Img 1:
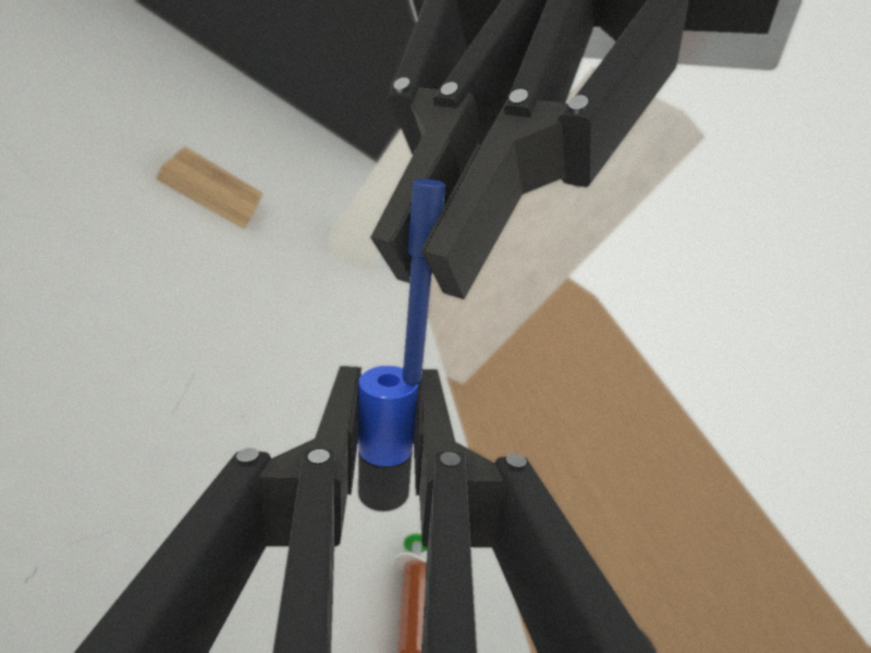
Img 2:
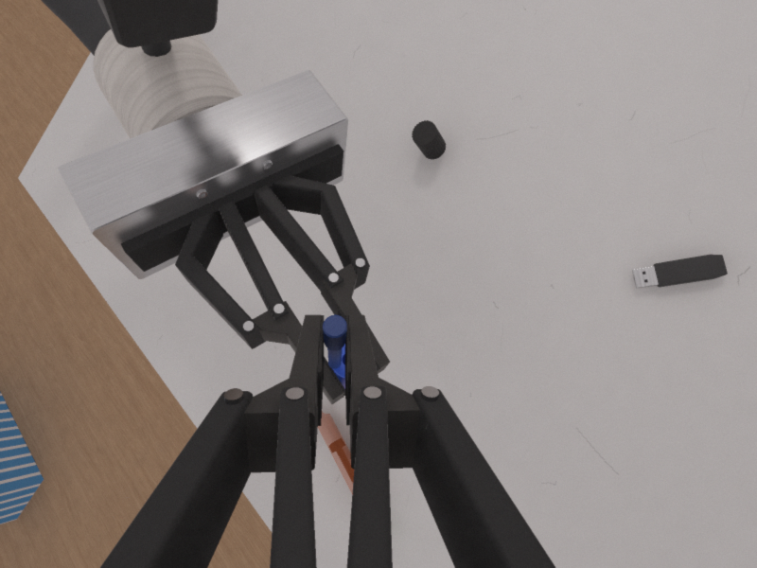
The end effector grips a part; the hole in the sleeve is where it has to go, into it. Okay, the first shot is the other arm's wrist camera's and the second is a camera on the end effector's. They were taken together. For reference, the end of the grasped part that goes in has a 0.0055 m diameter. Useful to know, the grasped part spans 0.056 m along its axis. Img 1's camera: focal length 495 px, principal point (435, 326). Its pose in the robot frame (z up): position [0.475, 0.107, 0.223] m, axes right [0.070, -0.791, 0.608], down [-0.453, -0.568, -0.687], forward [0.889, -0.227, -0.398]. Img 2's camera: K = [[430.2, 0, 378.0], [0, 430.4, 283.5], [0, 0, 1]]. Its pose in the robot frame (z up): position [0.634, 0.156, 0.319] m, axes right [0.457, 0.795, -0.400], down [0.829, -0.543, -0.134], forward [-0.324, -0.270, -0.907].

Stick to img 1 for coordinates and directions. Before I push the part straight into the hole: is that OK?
No. Shift the part 6.5 mm to the left and 1.7 mm away from the viewer. Then push it straight in.
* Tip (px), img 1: (411, 384)
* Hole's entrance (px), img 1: (388, 380)
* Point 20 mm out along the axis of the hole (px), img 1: (391, 318)
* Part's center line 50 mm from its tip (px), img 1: (427, 209)
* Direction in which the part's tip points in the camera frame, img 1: [-0.10, 0.89, 0.44]
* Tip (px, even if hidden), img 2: (334, 363)
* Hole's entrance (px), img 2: (349, 359)
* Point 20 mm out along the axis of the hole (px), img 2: (351, 346)
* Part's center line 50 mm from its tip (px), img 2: (334, 331)
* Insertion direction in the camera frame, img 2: [-0.10, 0.41, 0.91]
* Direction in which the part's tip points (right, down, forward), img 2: [-0.09, 0.38, 0.92]
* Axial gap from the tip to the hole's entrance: 0.2 mm
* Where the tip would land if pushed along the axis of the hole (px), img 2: (334, 363)
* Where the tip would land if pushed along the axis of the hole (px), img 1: (411, 384)
